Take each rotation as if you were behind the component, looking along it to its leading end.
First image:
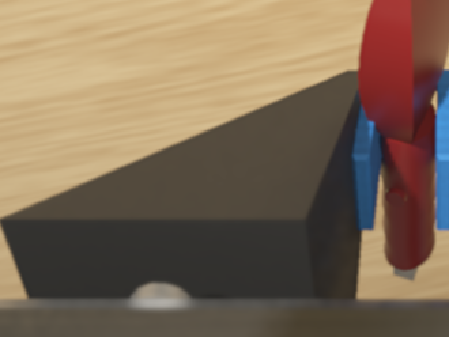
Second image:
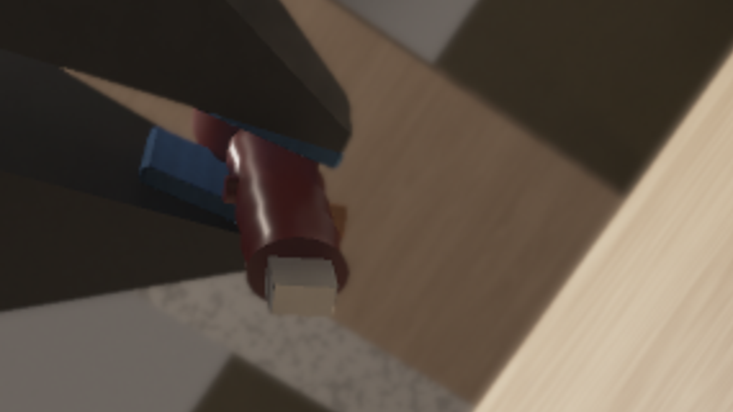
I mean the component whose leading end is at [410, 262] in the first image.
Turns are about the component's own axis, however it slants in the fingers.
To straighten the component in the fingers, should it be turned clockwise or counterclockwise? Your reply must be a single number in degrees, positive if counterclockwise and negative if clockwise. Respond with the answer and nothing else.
18
